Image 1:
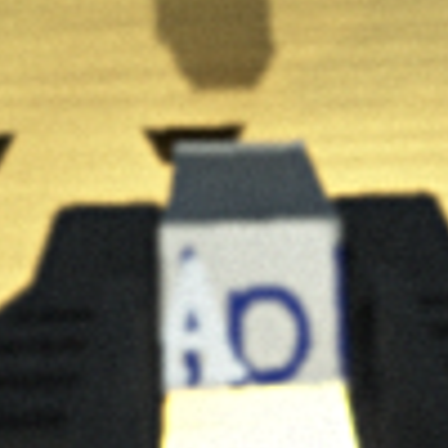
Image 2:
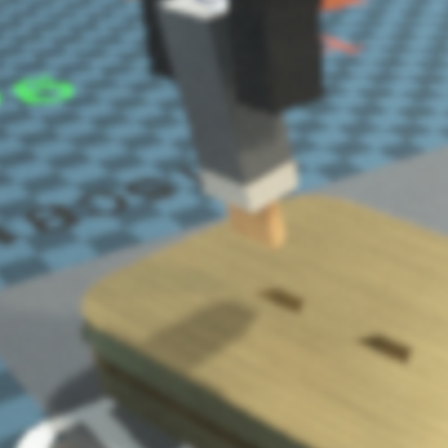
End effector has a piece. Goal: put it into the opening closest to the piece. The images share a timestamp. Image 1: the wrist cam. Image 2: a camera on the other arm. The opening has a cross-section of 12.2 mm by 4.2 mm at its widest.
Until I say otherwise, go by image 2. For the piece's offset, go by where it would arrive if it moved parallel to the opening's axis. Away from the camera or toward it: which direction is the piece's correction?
Toward the camera.

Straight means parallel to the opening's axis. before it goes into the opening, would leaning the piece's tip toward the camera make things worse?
no

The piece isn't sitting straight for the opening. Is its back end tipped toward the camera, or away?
Toward

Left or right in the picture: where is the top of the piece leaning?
Left

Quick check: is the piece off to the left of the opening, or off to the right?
It's off to the left.
